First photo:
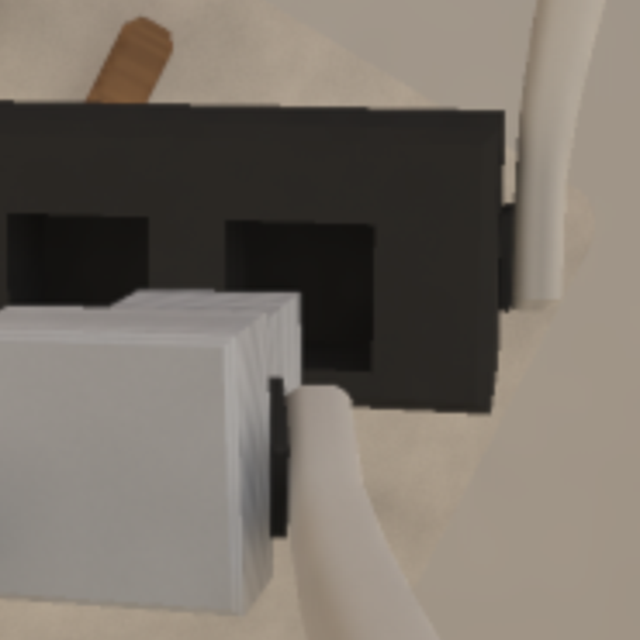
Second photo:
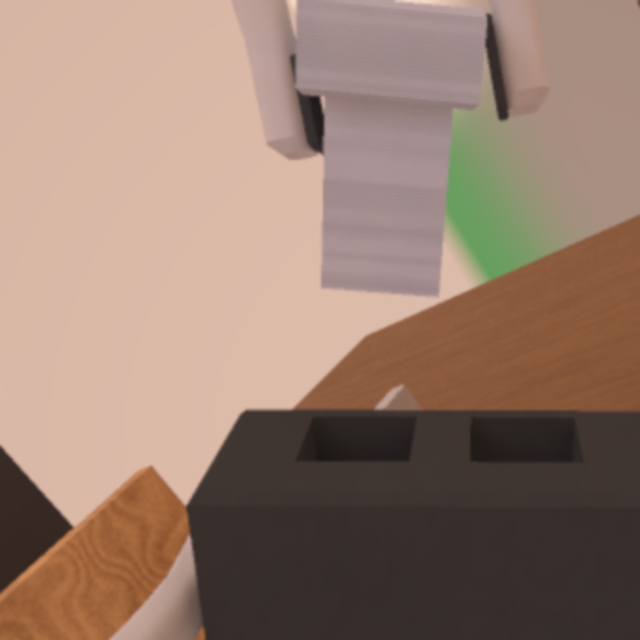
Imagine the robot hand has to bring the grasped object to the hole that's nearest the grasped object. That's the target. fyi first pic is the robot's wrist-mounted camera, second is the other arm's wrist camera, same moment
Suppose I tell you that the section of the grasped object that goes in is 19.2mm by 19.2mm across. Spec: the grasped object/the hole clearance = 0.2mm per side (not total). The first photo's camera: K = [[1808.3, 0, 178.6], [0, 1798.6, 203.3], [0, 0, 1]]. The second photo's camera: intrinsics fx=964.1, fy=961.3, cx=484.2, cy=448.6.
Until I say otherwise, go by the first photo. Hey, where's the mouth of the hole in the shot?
[298, 296]
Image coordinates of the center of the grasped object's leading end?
[220, 372]
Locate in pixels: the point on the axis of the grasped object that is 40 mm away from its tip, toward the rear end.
[110, 463]
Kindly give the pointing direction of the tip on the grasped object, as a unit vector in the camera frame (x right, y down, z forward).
[0.29, -0.13, 0.95]
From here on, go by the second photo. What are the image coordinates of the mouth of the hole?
[359, 437]
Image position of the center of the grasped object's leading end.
[383, 277]
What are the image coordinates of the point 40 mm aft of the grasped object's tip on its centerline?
[396, 25]
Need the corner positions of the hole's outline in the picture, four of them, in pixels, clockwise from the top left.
[313, 416], [416, 416], [409, 461], [294, 461]
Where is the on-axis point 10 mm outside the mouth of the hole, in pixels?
[356, 386]
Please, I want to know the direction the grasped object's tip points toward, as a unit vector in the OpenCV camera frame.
[-0.09, 0.91, 0.41]
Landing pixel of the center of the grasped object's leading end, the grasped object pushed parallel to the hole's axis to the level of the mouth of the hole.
[389, 428]
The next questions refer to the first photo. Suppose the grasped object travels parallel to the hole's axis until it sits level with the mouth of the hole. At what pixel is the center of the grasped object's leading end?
[259, 326]
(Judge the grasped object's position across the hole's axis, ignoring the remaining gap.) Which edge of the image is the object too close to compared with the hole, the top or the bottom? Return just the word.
bottom
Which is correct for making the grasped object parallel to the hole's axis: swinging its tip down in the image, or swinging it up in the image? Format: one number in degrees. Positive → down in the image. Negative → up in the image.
0.5
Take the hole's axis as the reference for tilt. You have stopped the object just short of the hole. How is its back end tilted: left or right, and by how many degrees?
Left, 4.9°
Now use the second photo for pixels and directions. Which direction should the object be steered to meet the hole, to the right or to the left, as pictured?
It should be steered to the left.
